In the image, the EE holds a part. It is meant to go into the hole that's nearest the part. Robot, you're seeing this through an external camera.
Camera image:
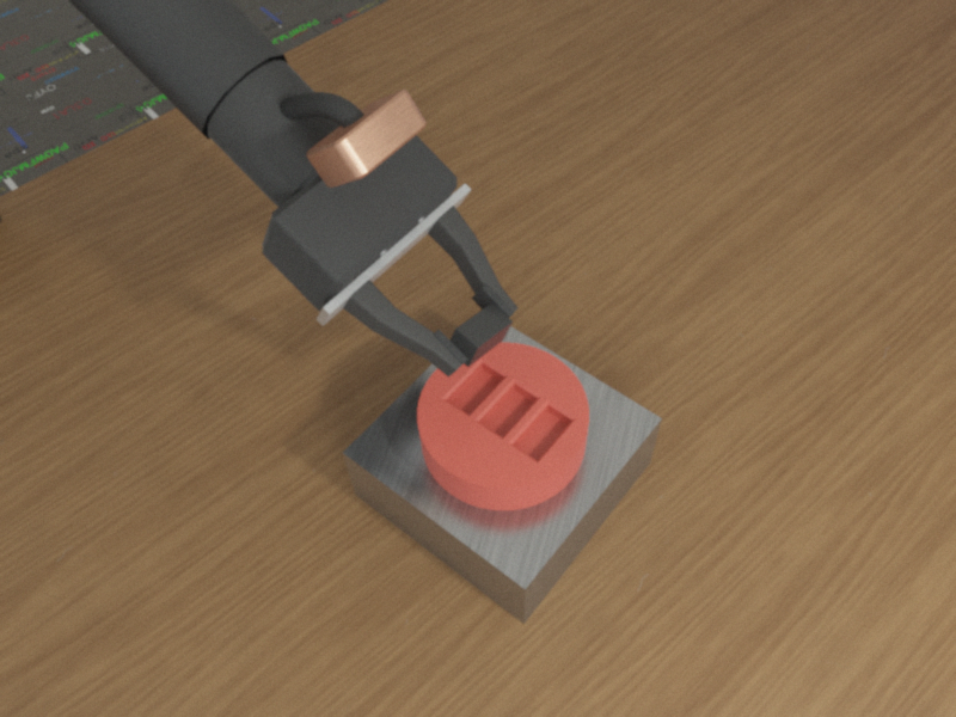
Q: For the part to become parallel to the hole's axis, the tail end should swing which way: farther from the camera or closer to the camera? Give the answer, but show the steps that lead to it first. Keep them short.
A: Leading end at (474, 345)
20 mm back along its center line: (485, 324)
If it were straight, that would be at (473, 325)
The difference has a component of 2.2 px farther from the camera
At about 1.28 px/mm, that's 2.2 / 1.28 = 1.7 mm
Its tail end leans asin(1.7 / 20) = 5° that way, so its leading end points closer to the camera
Answer: Closer

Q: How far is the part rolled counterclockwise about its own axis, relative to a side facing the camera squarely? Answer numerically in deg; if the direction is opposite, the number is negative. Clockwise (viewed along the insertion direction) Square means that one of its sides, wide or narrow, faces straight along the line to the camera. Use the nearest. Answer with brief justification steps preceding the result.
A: Across its leading end, its midline runs from (464, 336) to (484, 354)
Square to the camera, that would run from (462, 338) to (486, 351)
So it's rolled about 19° clockwise
Answer: -19

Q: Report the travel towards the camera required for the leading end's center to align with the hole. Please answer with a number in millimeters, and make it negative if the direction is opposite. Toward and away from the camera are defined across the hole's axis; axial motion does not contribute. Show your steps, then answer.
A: Leading end at (474, 345), hole at (475, 386)
Gap along the axis ≈ 47.6 mm
Pushed straight in, it lands at (476, 387)
Its miss has a component of 0.9 px closer to the camera
Scale that way ≈ 1.22 px/mm
Offset = 0.9 / 1.22 = 0.7 mm
Answer: -0.7

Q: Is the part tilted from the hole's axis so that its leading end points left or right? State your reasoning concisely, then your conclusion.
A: Leading end at (474, 345)
20 mm back along its center line: (485, 324)
If it were straight, that would be at (473, 325)
The difference has a component of 11.8 px right
At about 1.62 px/mm, that's 11.8 / 1.62 = 7.3 mm
Its tail end leans asin(7.3 / 20) = 21° that way, so its leading end points left
Answer: Left

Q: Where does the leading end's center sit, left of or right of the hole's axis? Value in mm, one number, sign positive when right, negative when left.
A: 0.8
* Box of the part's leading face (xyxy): [446, 324, 501, 367]
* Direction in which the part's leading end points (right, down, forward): [-0.34, 0.63, 0.70]
